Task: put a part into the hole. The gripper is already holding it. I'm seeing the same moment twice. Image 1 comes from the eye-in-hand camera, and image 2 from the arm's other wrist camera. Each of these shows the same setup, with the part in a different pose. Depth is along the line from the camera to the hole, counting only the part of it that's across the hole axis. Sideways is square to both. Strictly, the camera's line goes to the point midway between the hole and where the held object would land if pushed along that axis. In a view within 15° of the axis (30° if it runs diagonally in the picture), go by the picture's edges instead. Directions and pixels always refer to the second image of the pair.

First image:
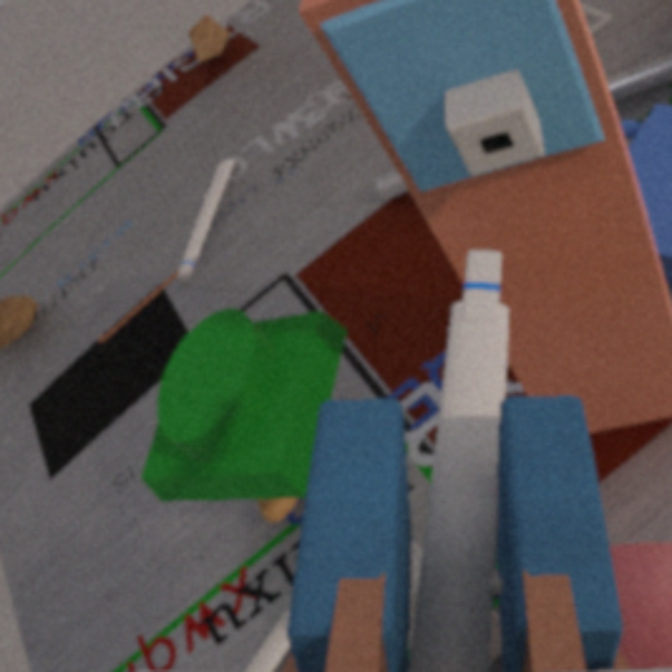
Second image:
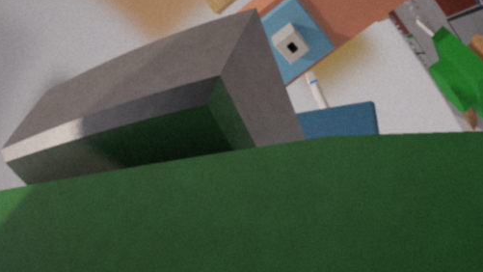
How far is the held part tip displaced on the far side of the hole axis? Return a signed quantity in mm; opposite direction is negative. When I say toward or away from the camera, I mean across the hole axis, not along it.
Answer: +2.8
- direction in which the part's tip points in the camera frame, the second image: [-0.29, -0.70, 0.65]
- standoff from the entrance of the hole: 20.6 mm

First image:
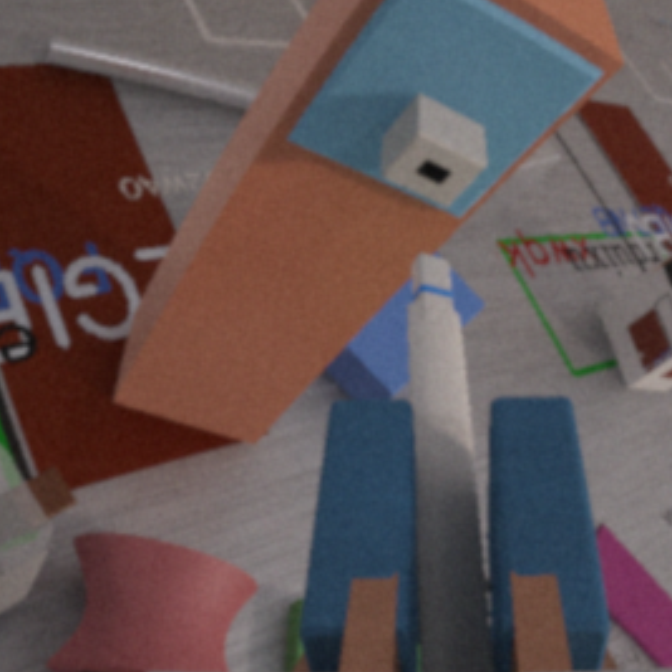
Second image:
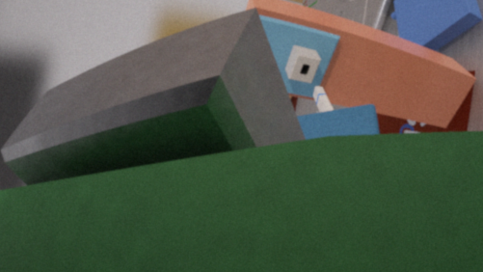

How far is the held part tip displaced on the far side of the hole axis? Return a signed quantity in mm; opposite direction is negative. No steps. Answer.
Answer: +0.8
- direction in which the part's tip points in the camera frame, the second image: [-0.23, -0.61, 0.76]
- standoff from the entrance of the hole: 16.4 mm

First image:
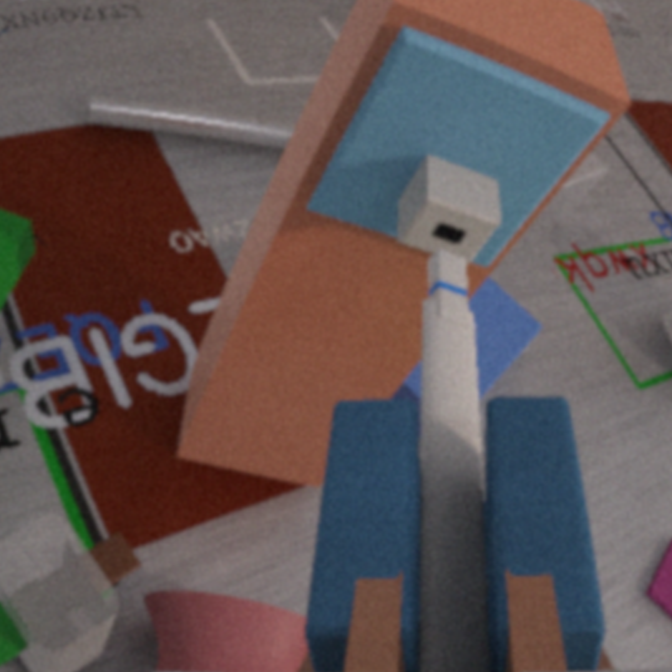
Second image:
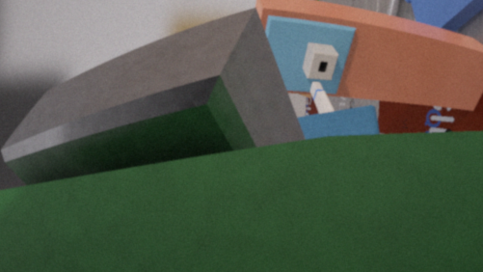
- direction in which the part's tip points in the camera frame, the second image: [-0.26, -0.64, 0.73]
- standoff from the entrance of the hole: 10.6 mm

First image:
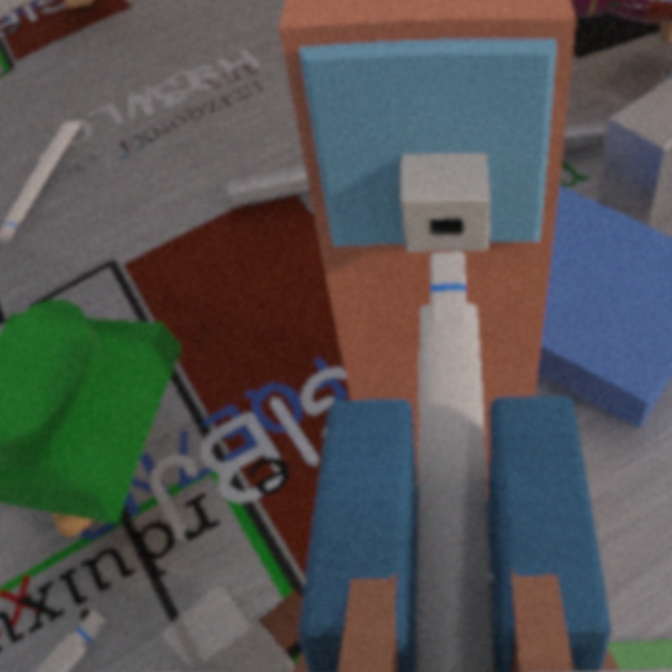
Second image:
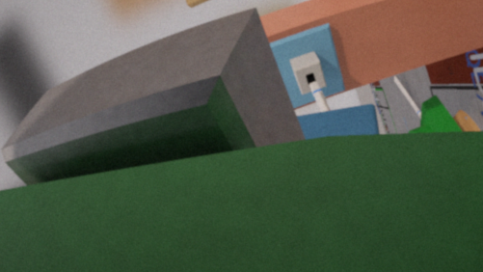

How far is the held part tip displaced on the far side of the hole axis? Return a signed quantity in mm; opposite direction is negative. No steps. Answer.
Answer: 0.0
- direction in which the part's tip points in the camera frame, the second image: [-0.26, -0.64, 0.72]
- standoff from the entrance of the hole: 5.9 mm

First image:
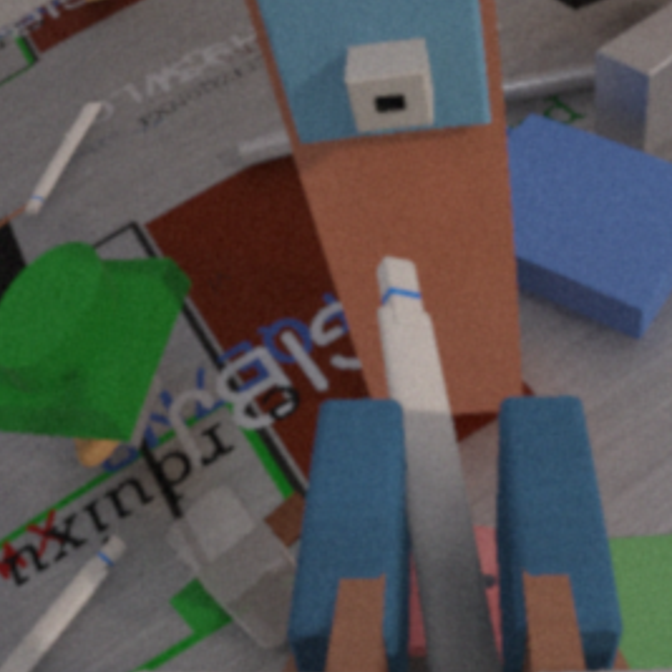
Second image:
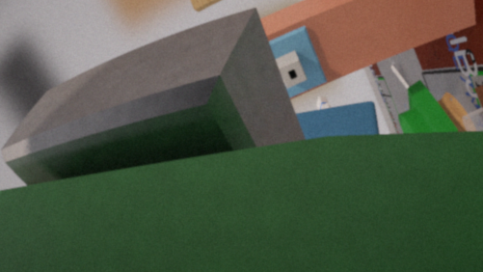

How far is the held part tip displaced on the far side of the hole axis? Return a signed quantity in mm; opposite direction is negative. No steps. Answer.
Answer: -0.4
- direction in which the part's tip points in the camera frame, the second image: [-0.20, -0.54, 0.82]
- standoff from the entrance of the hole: 26.5 mm
